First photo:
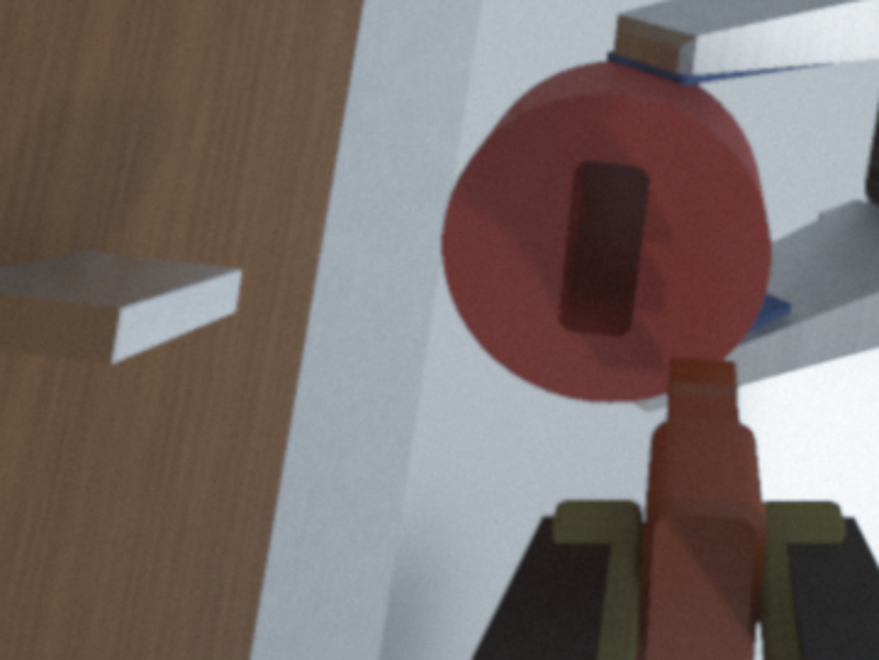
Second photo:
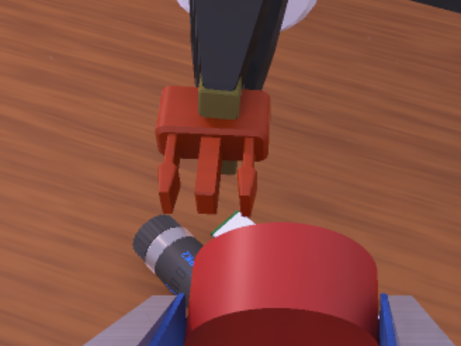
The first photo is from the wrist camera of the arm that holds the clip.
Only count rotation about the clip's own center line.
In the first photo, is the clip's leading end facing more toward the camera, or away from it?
away
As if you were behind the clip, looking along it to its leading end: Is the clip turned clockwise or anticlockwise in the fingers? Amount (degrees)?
3.5° clockwise
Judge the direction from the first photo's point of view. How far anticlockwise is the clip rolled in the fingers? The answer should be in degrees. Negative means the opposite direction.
-3.5
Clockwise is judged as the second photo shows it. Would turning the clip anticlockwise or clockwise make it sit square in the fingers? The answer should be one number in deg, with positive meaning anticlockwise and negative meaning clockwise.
-3.5
